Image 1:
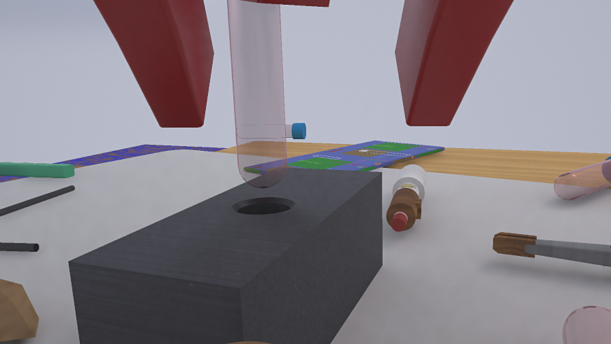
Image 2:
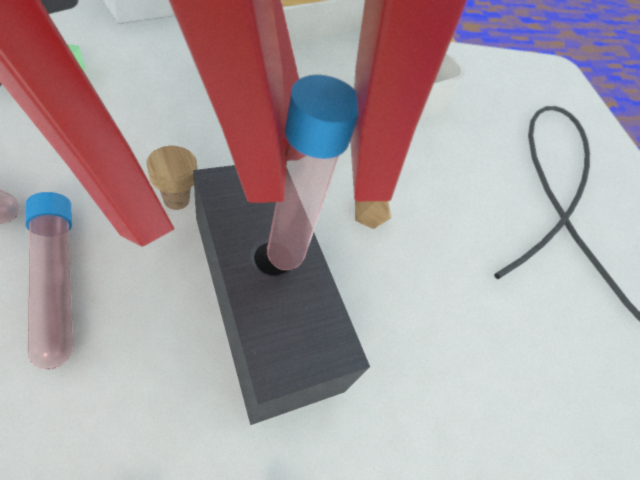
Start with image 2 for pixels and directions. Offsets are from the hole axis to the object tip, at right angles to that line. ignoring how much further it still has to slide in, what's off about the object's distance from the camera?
it's too close
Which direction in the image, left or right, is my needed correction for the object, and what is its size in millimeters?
Left, 4 mm
